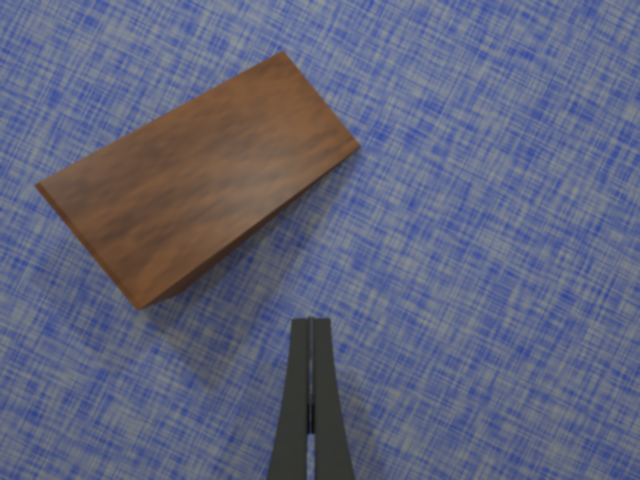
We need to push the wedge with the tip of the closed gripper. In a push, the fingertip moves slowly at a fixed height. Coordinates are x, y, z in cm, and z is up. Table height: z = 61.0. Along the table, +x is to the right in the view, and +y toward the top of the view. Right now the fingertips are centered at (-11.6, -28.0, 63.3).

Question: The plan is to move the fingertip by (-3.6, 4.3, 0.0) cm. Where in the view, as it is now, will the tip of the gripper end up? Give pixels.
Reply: (210, 211)

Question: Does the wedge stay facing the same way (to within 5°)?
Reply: Yes.

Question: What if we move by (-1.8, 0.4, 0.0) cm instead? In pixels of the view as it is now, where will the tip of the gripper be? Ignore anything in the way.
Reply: (260, 322)

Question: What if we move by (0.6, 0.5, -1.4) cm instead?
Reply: (327, 312)

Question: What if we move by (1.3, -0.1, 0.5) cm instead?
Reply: (348, 337)

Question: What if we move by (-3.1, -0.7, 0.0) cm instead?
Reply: (223, 351)

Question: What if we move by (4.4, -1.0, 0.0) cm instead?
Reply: (434, 360)
